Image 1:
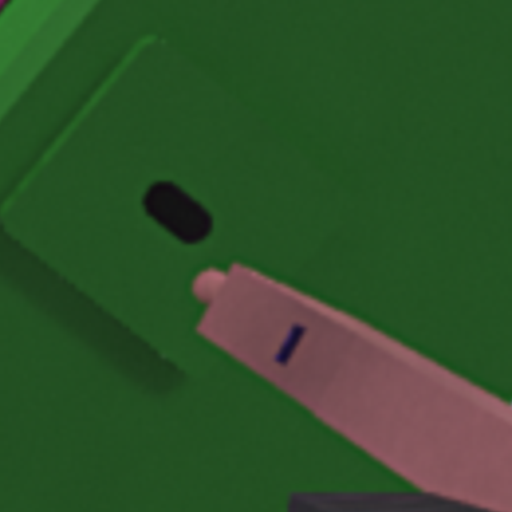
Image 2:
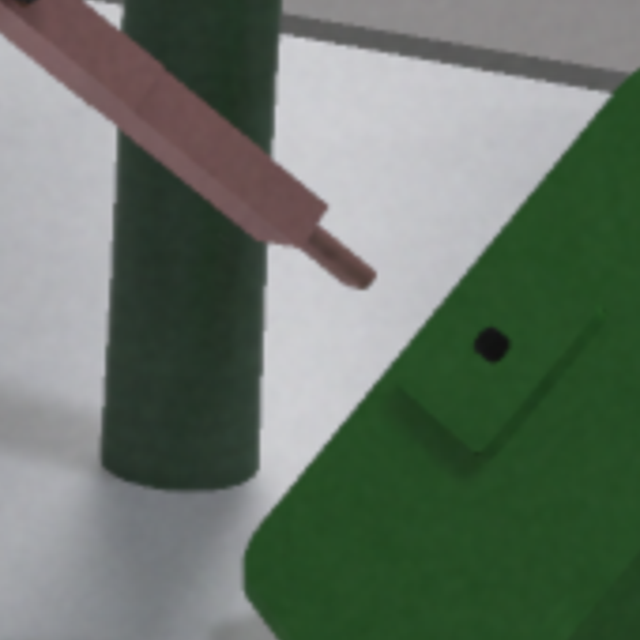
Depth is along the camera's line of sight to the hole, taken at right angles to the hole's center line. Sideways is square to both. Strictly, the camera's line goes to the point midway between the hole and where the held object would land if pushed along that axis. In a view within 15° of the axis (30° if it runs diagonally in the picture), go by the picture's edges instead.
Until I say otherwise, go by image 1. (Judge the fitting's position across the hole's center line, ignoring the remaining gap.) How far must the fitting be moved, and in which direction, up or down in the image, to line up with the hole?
2.8 mm up
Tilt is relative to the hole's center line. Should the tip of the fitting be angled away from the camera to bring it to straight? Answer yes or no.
no
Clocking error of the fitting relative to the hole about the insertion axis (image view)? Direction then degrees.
CCW 13 deg
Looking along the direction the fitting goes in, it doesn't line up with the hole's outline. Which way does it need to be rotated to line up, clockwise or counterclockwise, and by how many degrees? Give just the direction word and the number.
clockwise 13
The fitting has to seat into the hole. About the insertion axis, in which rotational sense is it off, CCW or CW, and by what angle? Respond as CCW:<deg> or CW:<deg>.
CCW:13
